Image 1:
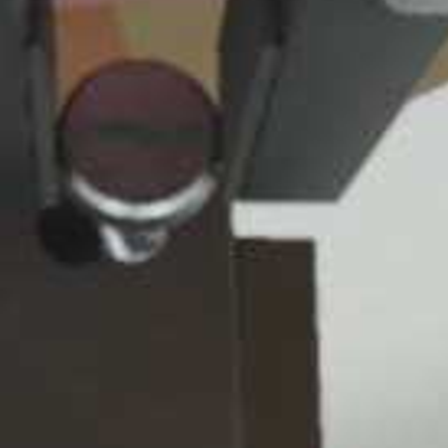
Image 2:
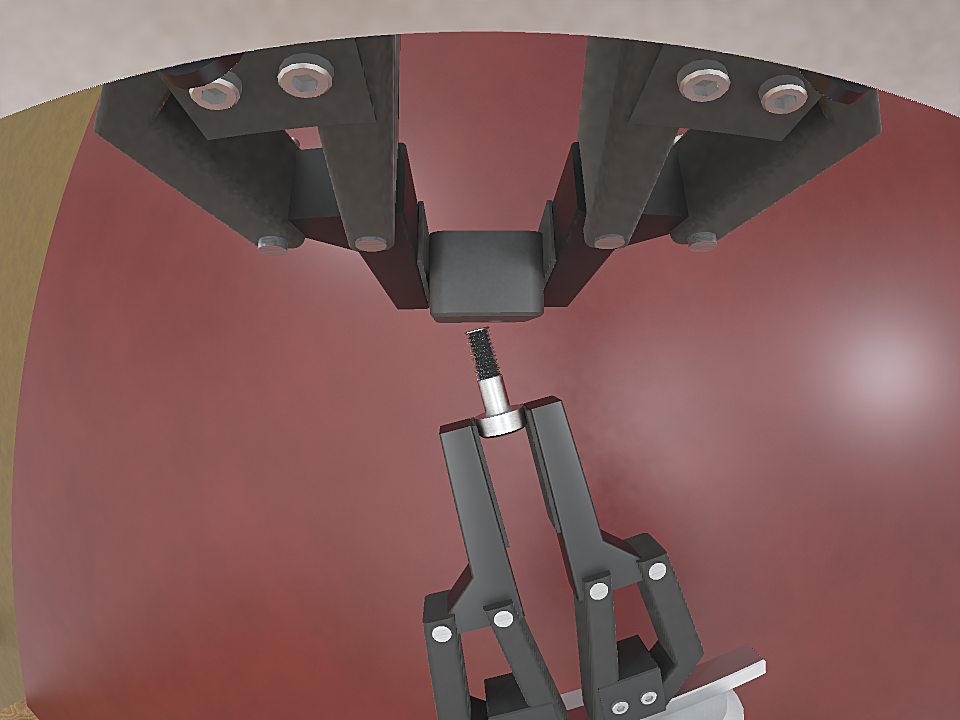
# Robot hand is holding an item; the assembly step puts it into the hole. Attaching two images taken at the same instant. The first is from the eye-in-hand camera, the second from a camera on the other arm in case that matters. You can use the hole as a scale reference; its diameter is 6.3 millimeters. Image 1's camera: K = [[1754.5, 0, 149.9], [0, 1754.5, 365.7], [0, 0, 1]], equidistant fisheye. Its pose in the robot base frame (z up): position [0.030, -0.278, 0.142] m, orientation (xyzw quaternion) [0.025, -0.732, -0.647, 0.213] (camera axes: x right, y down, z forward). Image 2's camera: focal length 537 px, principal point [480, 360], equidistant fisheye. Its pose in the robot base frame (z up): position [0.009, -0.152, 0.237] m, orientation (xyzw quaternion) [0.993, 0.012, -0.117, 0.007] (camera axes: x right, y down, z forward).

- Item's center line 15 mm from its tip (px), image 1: [136, 171]
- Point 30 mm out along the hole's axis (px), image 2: [497, 453]
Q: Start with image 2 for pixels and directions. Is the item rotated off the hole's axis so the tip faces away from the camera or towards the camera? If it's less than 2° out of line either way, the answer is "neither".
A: neither
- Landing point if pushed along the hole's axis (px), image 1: [125, 231]
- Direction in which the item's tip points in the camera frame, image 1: [-0.03, 0.18, 0.98]
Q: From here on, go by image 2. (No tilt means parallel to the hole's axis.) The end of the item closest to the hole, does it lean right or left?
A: It leans left.
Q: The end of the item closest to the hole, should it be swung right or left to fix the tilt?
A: It should be swung right.
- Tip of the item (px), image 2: [476, 329]
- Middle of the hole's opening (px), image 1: [74, 228]
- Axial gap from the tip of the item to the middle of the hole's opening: 2 mm
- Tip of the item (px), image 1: [131, 225]
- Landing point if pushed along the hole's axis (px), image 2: [476, 321]
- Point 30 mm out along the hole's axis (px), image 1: [184, 116]
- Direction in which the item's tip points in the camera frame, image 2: [-0.26, -0.97, -0.05]
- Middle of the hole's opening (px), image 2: [495, 321]
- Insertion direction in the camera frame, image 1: [-0.28, 0.17, 0.95]
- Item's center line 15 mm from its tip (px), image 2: [493, 393]
